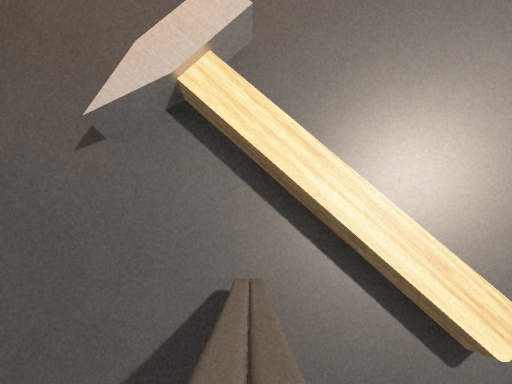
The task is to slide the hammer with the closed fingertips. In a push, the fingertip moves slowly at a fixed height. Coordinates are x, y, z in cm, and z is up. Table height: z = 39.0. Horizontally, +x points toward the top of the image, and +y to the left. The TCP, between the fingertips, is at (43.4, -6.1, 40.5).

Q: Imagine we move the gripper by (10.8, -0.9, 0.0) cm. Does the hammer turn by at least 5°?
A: Yes
